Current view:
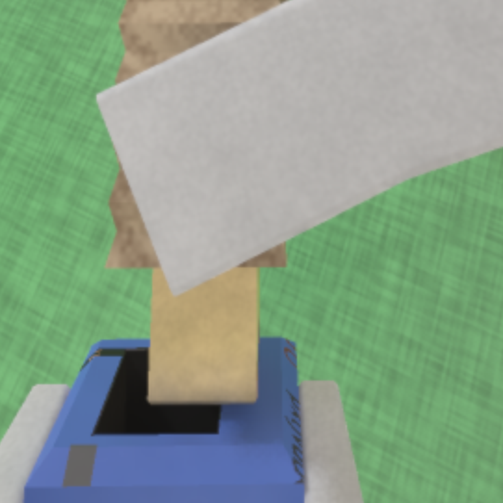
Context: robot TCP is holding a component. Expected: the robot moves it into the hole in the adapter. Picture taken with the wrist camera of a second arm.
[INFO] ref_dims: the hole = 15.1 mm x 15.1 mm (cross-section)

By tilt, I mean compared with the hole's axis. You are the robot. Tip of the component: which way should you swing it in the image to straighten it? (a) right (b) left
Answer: a
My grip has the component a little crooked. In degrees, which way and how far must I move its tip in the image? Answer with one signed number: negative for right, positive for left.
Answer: -1.7°
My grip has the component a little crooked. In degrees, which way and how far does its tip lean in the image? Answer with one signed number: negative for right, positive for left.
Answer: 1.7°
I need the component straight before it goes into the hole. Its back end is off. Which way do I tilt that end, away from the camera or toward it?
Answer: Toward the camera.
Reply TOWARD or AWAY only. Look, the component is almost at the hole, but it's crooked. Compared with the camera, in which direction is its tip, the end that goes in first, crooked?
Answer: TOWARD
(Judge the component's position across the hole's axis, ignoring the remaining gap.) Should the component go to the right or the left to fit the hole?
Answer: It should go to the left.
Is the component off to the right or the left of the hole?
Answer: It's off to the right.
